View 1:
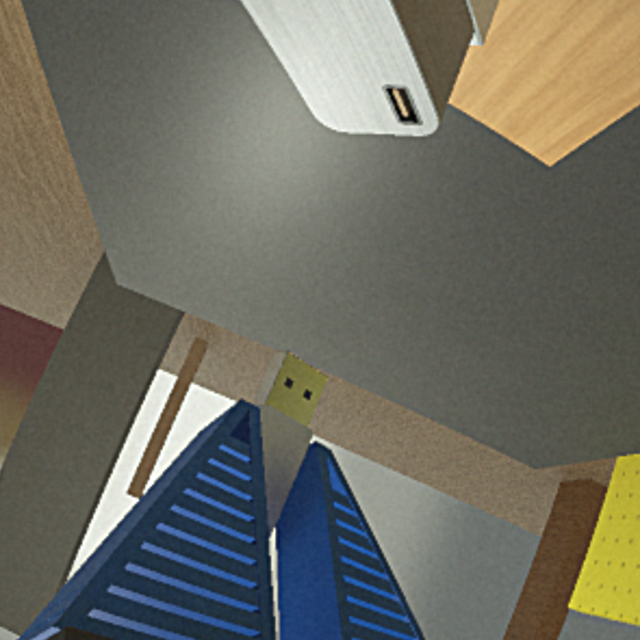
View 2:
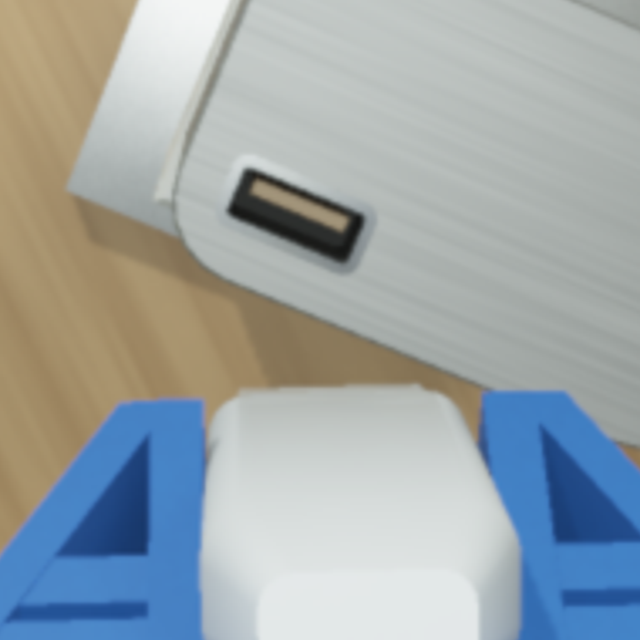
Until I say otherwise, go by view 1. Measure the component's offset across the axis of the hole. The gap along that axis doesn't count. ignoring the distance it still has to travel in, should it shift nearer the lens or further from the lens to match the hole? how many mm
further from the lens, 3.4 mm
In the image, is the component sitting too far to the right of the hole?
Yes
